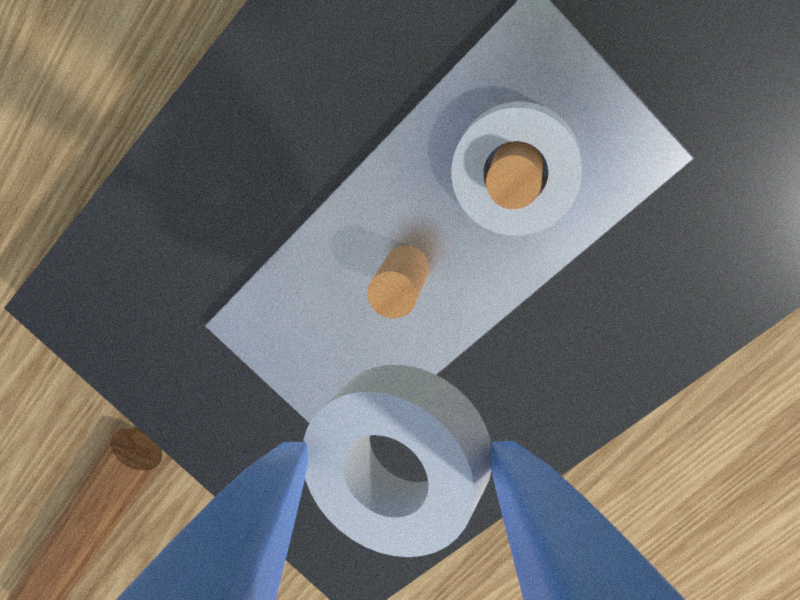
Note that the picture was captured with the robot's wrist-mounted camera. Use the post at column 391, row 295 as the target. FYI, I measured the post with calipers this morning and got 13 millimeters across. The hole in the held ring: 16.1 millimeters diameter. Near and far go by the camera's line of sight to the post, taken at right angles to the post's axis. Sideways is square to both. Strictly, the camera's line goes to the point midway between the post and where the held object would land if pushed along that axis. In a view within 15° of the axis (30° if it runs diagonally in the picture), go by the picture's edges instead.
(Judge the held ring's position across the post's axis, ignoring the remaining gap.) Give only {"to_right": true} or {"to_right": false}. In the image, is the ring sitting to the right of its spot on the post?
{"to_right": true}

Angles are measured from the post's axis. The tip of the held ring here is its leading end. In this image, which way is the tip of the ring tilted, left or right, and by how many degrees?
Right, 11 degrees

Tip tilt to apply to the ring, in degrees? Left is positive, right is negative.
+11°

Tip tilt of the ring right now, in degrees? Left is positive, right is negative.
-11°
